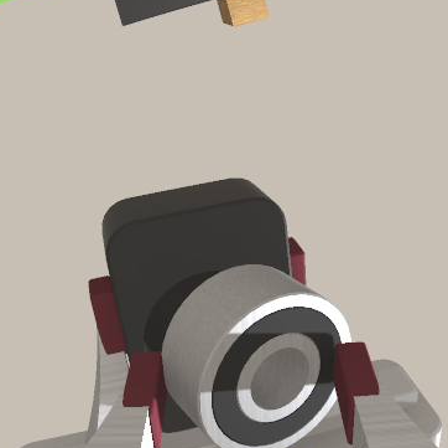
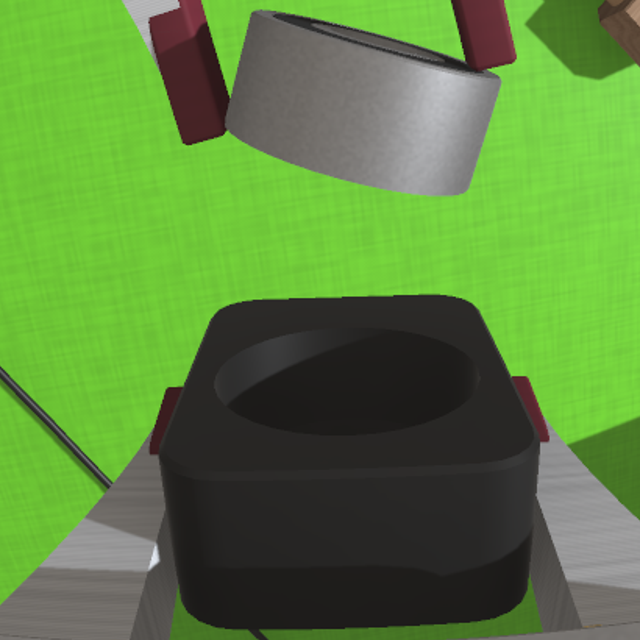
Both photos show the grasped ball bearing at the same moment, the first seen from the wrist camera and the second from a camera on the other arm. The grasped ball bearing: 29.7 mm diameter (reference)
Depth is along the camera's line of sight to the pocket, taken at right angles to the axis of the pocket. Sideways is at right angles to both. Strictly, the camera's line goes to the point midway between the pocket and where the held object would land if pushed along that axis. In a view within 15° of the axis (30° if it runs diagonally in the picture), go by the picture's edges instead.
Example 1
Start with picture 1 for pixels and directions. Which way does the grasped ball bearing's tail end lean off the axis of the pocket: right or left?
Right
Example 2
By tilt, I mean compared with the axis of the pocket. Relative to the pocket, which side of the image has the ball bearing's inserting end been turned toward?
Left
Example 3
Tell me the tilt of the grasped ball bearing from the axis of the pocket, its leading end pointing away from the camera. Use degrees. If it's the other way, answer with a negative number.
-8
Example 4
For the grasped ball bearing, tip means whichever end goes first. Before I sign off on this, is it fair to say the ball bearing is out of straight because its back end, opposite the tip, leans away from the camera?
Yes
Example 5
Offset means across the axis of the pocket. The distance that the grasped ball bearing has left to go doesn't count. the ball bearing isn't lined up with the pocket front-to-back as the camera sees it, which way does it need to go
back, away from the camera
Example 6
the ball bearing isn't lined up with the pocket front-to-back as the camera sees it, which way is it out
forward, toward the camera
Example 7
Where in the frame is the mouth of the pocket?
[213, 337]
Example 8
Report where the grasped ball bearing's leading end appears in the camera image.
[238, 344]
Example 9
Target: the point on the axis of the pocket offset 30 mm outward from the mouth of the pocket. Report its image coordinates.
[249, 412]
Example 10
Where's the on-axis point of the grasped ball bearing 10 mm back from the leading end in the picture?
[269, 370]
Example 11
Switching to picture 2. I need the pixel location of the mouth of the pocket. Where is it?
[346, 373]
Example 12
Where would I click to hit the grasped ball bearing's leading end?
[348, 150]
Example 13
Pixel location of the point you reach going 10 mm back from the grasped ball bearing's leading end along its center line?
[370, 69]
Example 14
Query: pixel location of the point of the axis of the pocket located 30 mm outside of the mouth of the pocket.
[339, 107]
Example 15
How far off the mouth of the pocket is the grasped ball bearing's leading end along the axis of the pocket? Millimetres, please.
23.9 mm
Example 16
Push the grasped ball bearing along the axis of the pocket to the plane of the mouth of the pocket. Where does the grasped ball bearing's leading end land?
[353, 341]
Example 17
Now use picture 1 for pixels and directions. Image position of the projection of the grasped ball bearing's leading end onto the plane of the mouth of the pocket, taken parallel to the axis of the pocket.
[210, 293]
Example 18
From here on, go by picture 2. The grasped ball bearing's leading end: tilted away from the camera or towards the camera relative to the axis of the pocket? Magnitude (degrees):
Away, 4 degrees
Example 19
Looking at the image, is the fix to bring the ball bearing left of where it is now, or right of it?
The fix is to bring it left.
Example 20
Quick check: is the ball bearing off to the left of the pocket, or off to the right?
It's off to the right.
